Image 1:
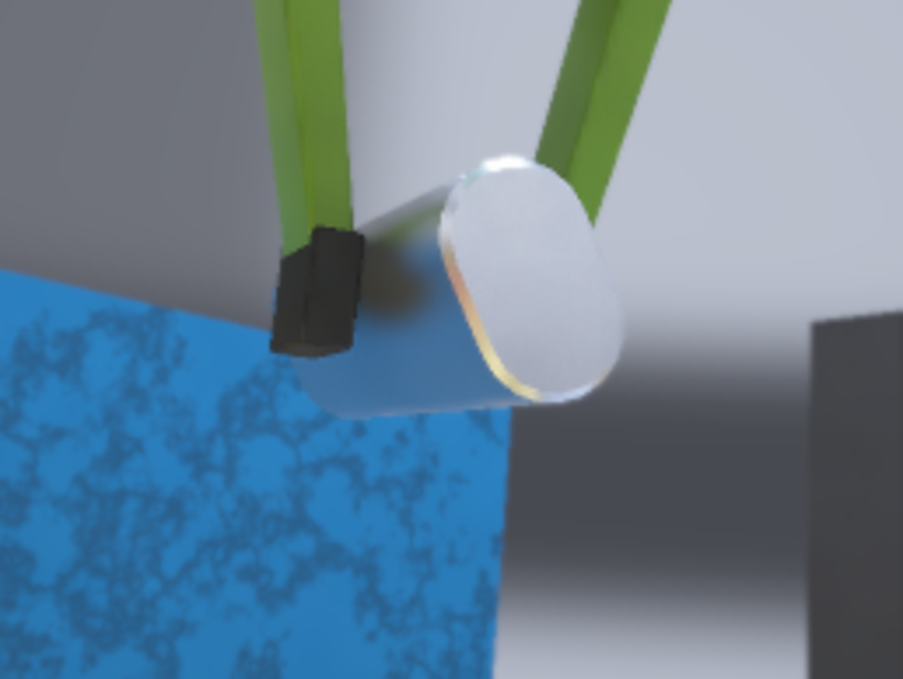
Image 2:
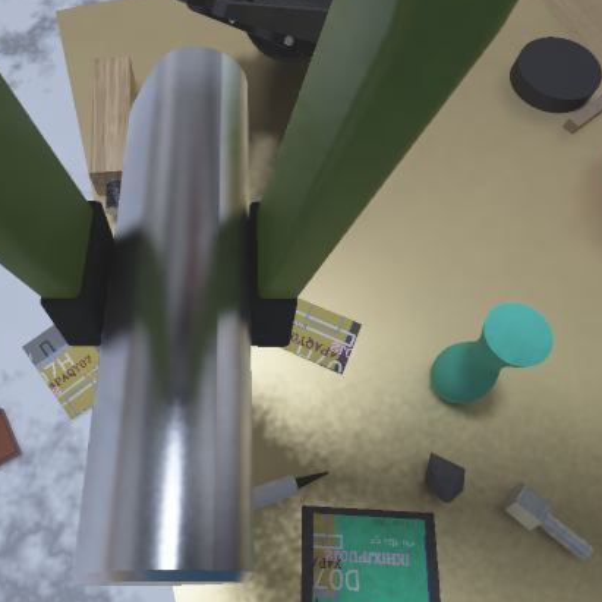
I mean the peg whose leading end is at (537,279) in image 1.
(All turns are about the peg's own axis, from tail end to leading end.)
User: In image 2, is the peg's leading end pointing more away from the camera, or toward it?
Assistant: away
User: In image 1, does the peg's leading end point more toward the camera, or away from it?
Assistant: toward
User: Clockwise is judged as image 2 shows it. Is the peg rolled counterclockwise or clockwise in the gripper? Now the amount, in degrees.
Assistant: 31 degrees clockwise
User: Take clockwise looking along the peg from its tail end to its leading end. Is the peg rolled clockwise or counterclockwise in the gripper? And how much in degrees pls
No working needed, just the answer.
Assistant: 31 degrees clockwise
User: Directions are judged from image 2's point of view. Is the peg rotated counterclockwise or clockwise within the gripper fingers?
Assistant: clockwise
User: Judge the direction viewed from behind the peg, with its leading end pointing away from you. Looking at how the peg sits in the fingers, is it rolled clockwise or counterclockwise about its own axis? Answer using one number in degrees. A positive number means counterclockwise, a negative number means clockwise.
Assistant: -31
